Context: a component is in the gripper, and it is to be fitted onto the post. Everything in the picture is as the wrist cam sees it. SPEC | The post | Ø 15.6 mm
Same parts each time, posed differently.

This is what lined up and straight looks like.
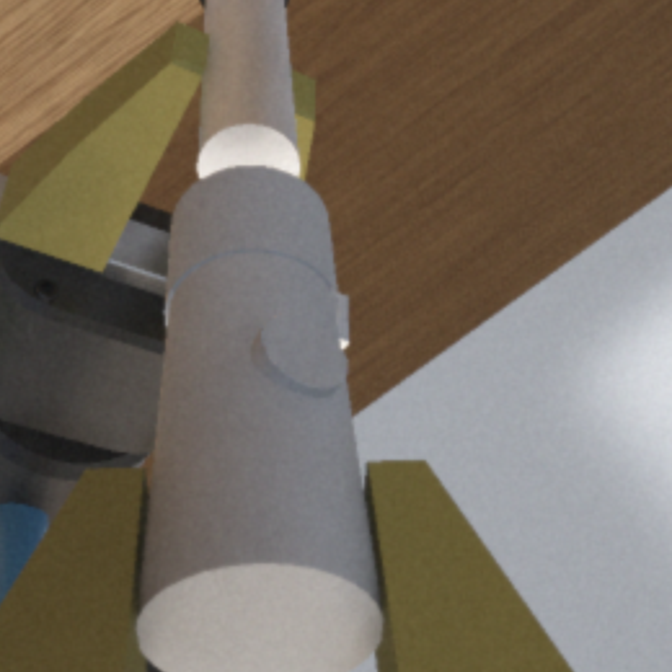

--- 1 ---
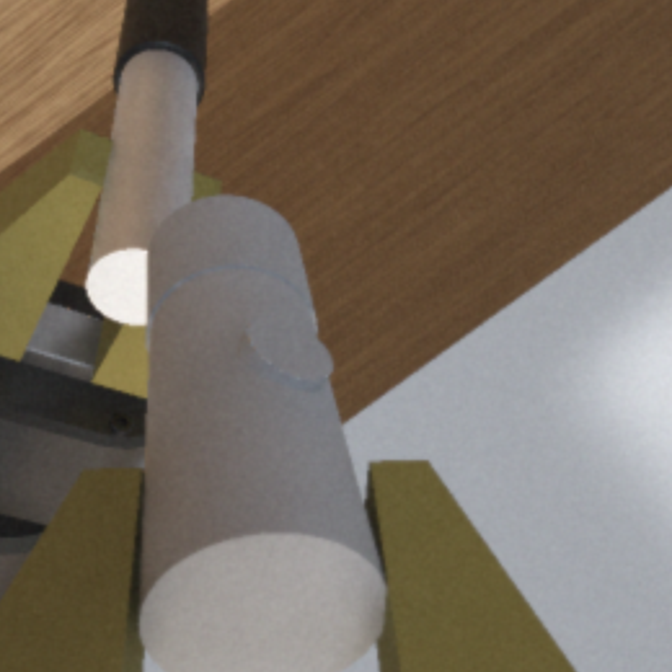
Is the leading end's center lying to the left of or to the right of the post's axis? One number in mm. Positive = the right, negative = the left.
13

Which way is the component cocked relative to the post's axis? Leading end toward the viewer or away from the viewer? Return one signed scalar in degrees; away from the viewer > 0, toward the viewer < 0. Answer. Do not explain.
8

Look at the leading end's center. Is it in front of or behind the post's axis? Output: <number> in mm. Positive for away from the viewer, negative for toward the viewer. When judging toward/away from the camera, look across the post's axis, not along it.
-11

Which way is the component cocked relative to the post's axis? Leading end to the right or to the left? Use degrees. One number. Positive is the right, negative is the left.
-3
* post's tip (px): (137, 288)
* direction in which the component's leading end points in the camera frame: [-0.10, -0.56, 0.82]
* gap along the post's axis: 6 mm

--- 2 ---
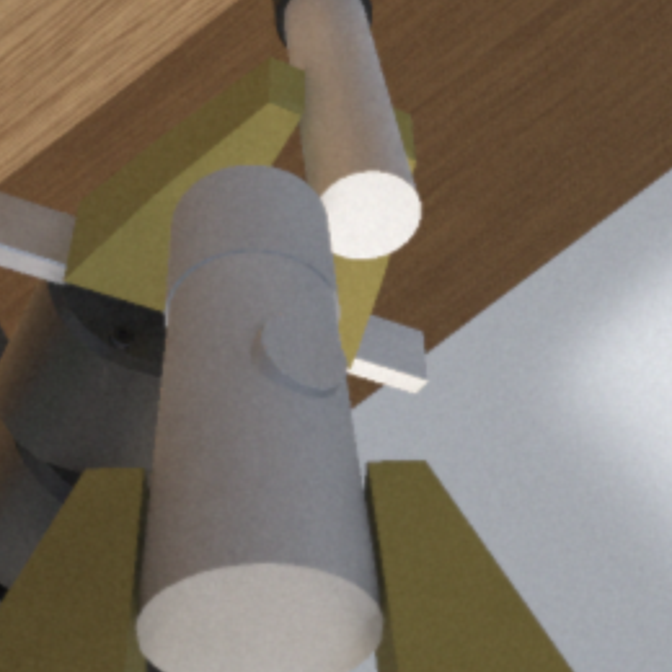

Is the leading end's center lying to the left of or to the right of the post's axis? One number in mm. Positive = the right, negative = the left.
-17

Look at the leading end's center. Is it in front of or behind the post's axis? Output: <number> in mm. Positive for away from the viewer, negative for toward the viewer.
-3

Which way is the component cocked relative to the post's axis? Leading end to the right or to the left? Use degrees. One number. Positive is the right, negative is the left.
2
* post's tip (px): (366, 216)
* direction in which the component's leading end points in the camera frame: [-0.03, -0.66, 0.75]
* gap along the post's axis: 2 mm

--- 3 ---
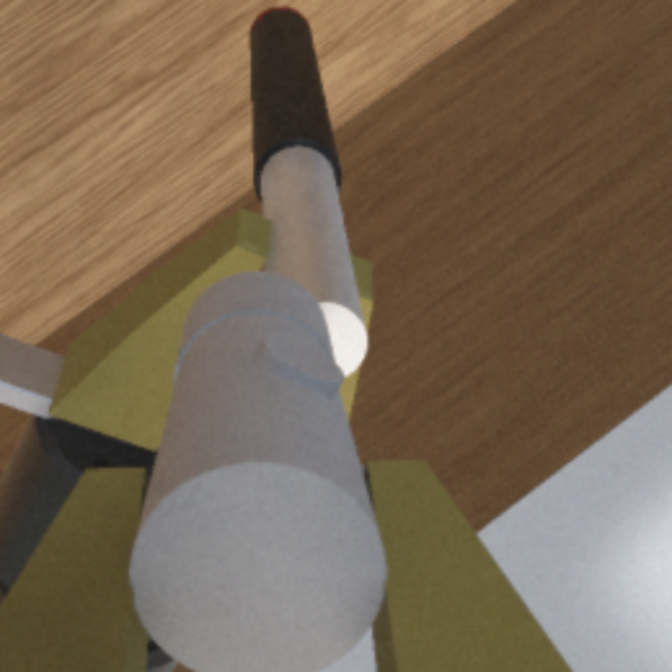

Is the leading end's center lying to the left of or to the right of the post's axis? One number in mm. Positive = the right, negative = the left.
-9

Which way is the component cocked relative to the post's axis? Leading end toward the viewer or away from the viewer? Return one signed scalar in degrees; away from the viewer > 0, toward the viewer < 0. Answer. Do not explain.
13

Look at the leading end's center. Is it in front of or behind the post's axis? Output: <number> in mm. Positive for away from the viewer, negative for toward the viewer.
-4
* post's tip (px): (317, 344)
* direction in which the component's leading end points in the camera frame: [-0.02, -0.30, 0.95]
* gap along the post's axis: 4 mm

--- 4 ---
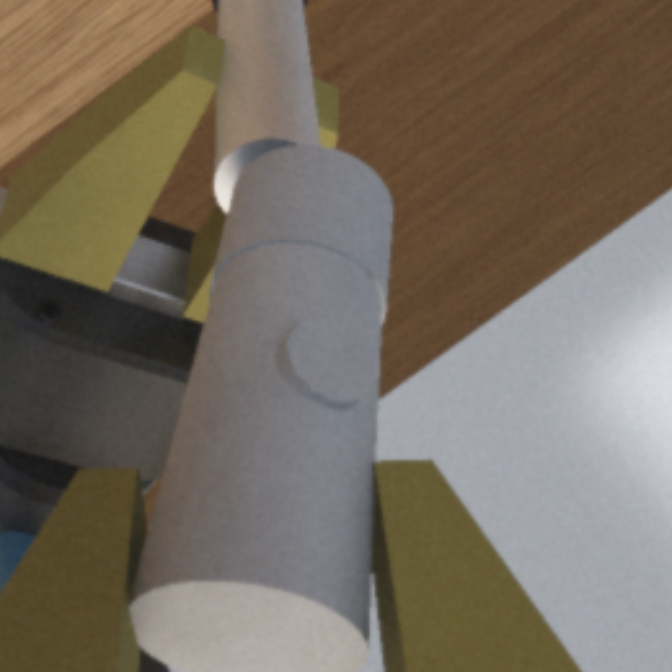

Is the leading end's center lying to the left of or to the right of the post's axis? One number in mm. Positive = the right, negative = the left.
6

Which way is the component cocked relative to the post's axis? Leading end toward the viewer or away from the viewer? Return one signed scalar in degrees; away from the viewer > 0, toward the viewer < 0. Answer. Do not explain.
-5

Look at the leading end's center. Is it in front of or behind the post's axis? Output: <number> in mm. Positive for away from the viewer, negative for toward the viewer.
1

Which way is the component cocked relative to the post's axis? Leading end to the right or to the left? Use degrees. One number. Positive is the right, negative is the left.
10
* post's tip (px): (269, 185)
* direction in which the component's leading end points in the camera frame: [0.13, -0.72, 0.68]
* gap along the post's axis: 4 mm

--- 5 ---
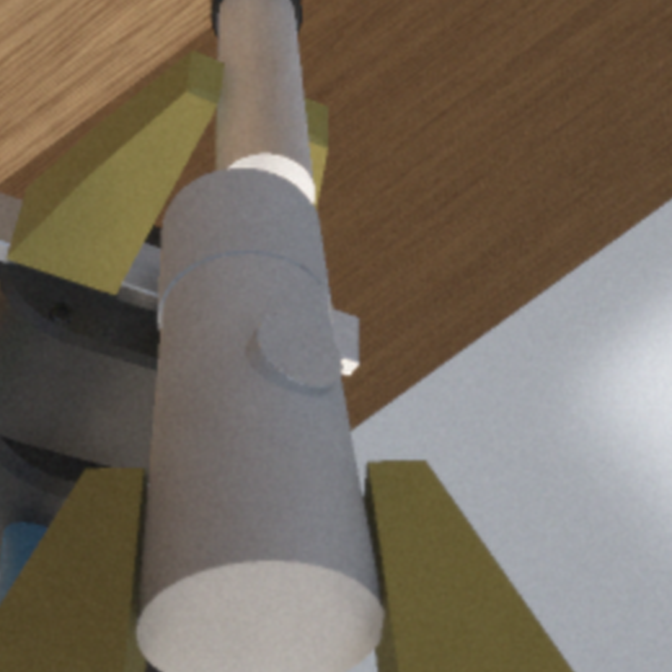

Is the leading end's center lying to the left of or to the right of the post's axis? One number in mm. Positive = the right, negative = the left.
-4

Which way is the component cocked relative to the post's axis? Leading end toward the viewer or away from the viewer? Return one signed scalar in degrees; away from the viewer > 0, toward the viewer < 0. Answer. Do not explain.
0

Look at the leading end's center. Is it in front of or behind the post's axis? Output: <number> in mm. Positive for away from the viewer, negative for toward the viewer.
-4

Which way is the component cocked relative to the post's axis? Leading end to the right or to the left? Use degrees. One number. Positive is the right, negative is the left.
-1
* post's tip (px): (264, 196)
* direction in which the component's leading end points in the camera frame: [-0.05, -0.65, 0.75]
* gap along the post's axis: 14 mm

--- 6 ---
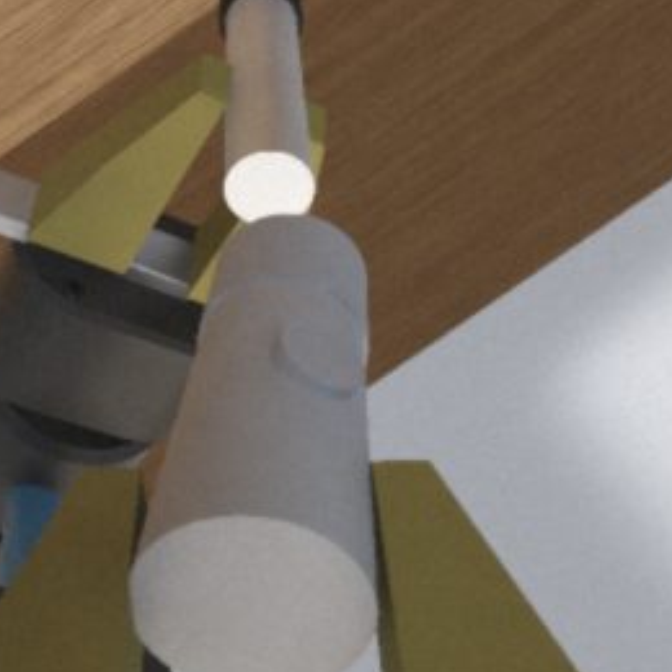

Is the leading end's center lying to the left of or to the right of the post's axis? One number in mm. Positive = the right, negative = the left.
3

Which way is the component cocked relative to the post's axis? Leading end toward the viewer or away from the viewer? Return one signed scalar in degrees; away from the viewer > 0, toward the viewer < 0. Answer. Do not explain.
12

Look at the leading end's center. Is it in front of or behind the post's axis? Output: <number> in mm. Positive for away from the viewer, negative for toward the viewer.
-6

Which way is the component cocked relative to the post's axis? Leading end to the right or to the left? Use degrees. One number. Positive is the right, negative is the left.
5
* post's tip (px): (269, 189)
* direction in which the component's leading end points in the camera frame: [0.08, -0.50, 0.86]
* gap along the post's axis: 31 mm
